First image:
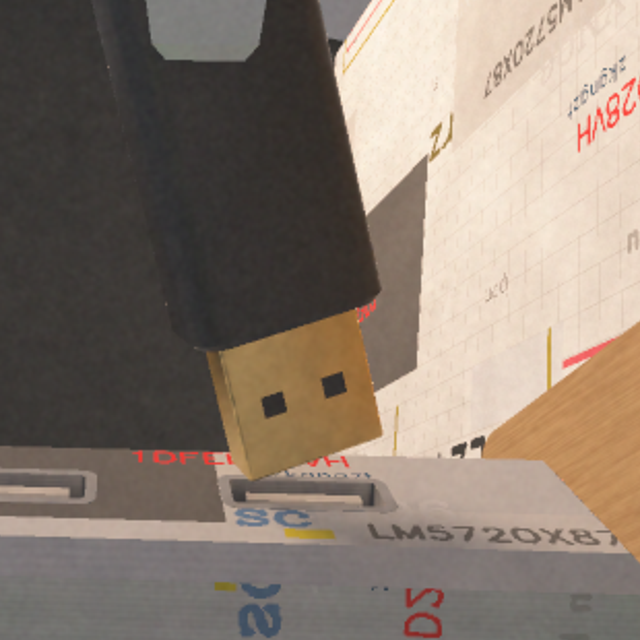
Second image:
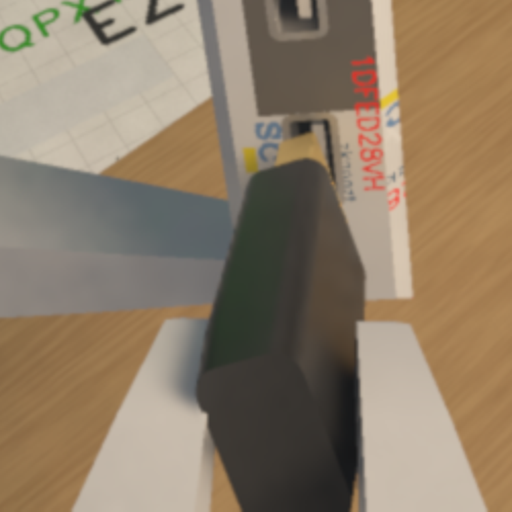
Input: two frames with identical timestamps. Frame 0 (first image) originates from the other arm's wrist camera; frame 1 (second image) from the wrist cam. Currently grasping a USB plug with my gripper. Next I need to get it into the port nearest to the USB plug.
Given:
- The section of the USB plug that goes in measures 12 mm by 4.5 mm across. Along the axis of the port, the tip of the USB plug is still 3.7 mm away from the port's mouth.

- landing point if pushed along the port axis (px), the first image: (306, 493)
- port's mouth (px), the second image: (313, 161)

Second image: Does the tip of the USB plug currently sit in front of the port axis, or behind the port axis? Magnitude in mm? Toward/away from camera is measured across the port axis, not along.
behind, 0.1 mm
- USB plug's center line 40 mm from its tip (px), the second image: (282, 392)
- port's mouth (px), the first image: (305, 493)
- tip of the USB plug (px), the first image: (307, 450)
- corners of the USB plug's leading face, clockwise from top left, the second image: (278, 141), (314, 130), (348, 222), (312, 232)
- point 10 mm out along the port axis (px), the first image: (309, 376)
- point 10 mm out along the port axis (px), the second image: (313, 218)

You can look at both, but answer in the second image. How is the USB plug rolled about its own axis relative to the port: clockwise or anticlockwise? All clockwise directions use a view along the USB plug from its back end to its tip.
anticlockwise

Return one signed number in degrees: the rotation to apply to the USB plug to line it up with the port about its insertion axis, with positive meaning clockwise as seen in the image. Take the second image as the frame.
14.7
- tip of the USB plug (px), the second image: (313, 182)
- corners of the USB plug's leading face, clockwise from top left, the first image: (231, 463), (360, 419), (385, 437), (251, 483)

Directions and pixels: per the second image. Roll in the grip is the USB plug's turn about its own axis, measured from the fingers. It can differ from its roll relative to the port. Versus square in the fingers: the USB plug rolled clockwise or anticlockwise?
anticlockwise
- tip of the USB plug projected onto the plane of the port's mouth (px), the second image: (313, 162)

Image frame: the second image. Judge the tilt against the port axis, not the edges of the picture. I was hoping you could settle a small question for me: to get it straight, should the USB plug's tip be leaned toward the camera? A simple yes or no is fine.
Yes
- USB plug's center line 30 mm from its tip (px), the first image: (227, 101)
